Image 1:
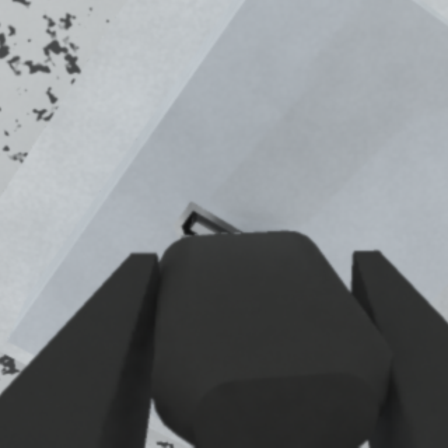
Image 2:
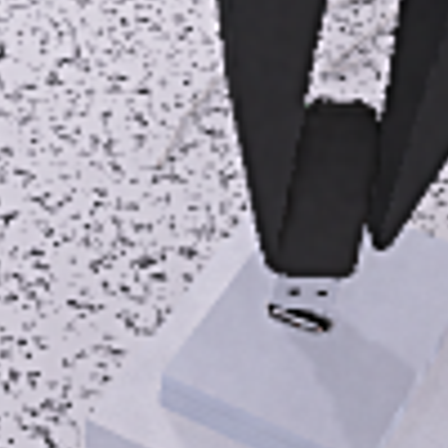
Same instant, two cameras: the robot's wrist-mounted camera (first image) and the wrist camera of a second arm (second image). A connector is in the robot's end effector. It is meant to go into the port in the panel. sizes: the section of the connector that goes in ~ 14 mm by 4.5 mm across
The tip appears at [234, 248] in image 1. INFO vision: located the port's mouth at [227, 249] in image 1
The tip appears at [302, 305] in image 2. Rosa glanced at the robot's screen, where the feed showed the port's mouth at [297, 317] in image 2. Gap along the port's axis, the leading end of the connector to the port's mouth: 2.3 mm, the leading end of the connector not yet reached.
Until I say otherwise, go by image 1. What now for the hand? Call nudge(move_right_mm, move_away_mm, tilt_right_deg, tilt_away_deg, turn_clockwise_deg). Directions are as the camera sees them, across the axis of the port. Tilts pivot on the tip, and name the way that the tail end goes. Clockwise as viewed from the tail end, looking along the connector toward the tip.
nudge(-0.9, 1.4, -5, 16, 35)

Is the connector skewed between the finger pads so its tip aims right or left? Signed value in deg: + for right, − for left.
-6.2

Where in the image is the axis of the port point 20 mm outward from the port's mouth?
[223, 344]

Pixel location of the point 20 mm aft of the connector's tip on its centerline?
[250, 299]

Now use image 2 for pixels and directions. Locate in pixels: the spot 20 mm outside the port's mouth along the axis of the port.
[310, 250]

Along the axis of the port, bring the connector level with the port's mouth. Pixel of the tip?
[300, 312]

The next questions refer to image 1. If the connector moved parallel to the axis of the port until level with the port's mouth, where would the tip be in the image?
[234, 240]

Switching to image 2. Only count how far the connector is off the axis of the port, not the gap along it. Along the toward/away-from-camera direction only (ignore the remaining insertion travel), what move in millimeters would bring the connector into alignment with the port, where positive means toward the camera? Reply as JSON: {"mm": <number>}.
{"mm": 1.6}
